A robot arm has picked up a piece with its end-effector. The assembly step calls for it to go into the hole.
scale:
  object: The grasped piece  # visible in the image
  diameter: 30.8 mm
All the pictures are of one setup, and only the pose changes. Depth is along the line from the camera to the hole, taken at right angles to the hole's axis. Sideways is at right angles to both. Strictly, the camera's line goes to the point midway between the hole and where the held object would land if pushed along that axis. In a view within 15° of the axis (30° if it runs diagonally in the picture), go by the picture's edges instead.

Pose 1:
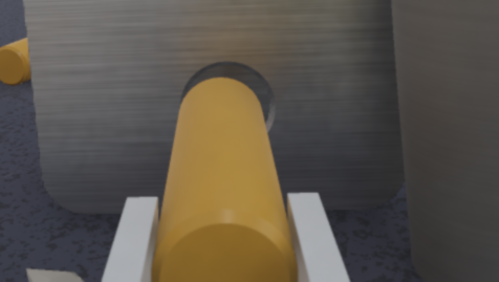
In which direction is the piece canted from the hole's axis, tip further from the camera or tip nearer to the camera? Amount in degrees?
Further, 1 deg
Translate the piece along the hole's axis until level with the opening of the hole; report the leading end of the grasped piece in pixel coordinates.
[222, 105]

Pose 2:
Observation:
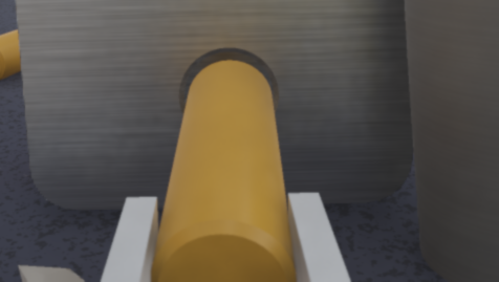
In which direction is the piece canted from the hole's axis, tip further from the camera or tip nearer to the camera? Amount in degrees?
Nearer, 5 deg
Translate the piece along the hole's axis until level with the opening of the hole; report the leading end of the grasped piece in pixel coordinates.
[229, 95]

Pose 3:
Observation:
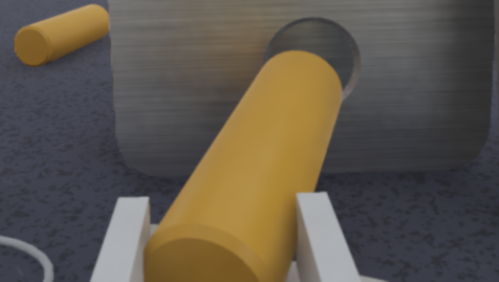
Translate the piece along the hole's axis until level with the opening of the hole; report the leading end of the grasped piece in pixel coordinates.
[294, 77]

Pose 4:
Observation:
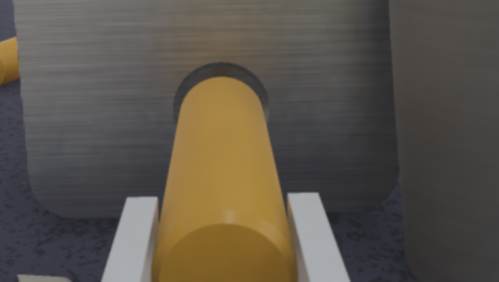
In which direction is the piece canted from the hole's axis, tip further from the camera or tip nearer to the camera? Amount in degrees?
0 deg
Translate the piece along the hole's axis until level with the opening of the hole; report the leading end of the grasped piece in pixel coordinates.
[221, 107]

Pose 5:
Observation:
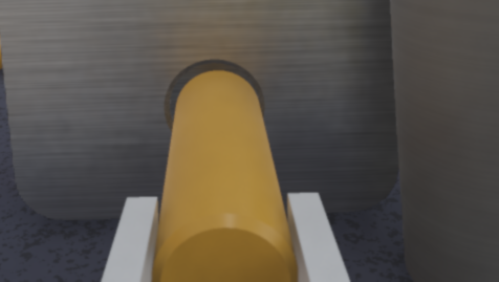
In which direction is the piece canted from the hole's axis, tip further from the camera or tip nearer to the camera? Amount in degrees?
0 deg
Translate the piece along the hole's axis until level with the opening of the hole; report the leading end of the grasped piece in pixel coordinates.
[217, 108]

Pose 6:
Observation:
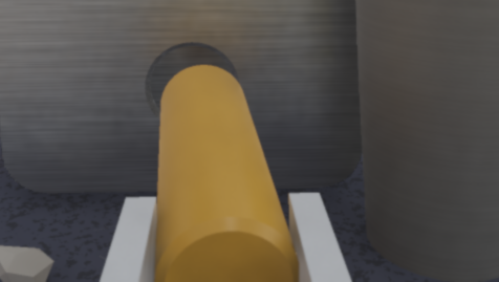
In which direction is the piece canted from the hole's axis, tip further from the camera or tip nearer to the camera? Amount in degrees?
Nearer, 2 deg
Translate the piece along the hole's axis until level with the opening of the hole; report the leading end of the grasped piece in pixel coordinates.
[202, 87]

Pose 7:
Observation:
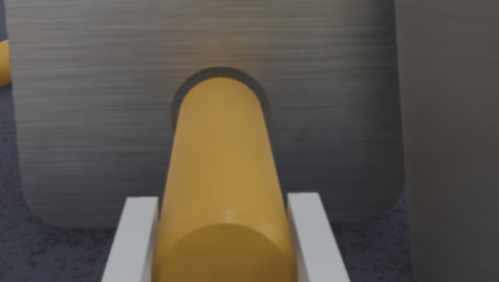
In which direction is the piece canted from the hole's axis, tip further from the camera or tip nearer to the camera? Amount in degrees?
0 deg
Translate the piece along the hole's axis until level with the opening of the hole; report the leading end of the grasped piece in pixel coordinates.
[220, 115]

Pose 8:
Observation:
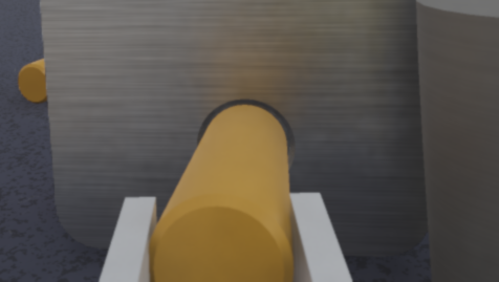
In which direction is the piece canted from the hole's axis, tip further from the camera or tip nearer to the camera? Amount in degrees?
Further, 7 deg
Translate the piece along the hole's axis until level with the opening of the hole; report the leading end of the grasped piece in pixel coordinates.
[246, 140]
